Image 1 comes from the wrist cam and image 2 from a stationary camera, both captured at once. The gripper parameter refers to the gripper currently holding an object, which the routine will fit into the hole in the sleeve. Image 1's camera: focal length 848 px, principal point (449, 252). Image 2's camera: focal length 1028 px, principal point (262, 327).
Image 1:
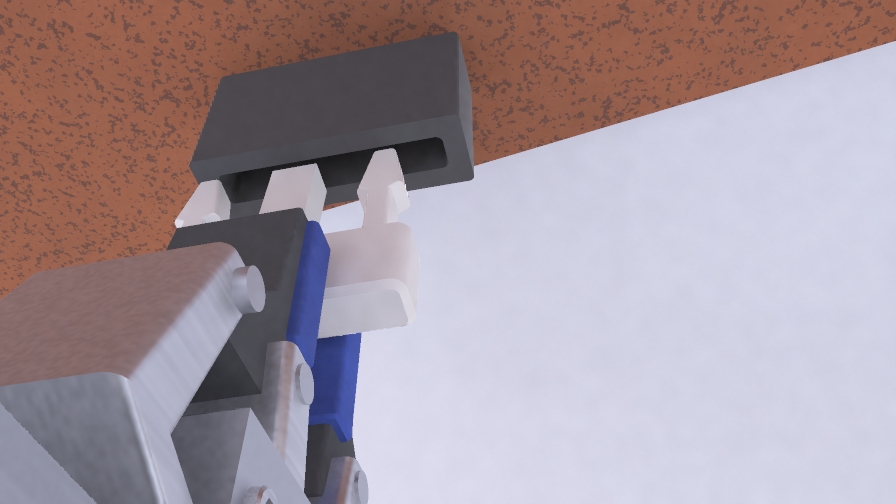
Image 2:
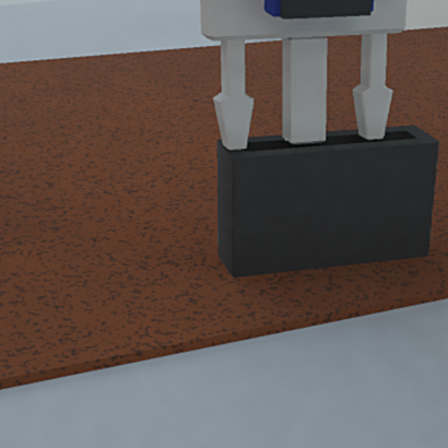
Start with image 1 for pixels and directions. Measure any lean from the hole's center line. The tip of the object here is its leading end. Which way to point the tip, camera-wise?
Toward the camera.
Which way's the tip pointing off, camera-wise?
Away from the camera.
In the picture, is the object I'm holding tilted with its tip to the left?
No
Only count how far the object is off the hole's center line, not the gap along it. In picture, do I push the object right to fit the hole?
Yes
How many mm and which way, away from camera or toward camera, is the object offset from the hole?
2.7 mm away from the camera.
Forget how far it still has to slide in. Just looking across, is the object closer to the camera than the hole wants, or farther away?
farther away
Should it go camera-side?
Yes.
